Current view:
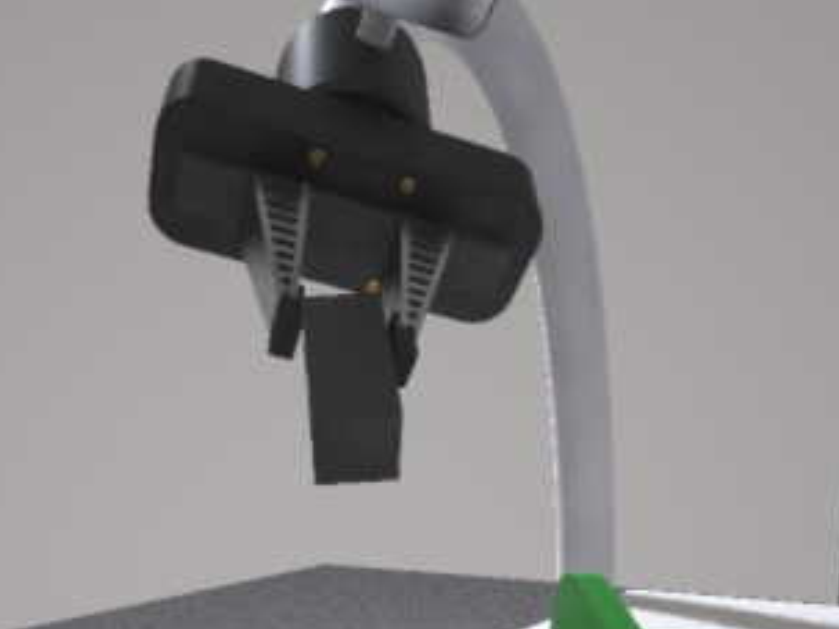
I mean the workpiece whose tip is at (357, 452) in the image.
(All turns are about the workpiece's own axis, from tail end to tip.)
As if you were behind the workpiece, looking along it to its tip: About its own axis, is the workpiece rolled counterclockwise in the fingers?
no
